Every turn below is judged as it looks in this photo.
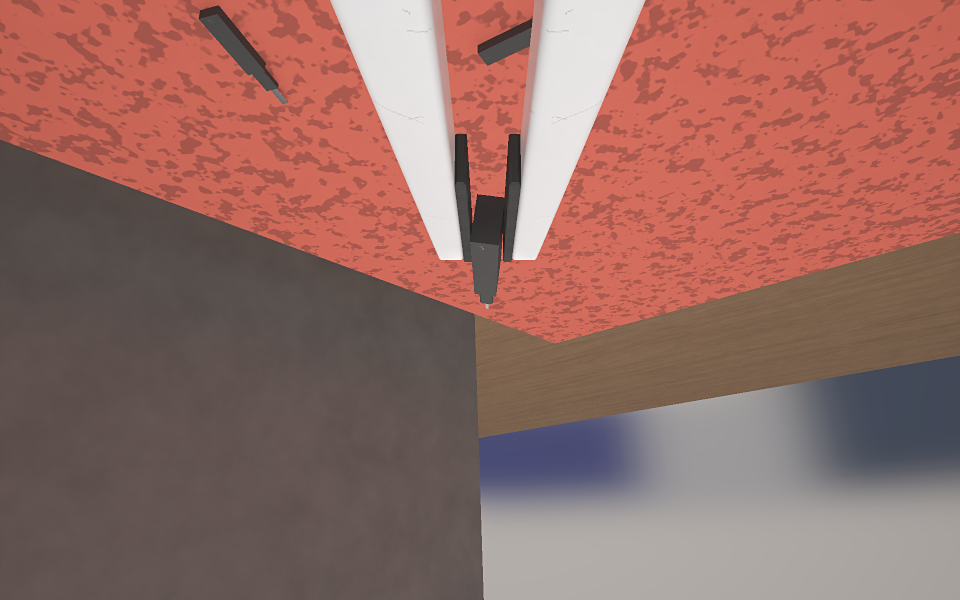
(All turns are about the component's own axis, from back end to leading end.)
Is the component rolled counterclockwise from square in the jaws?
No
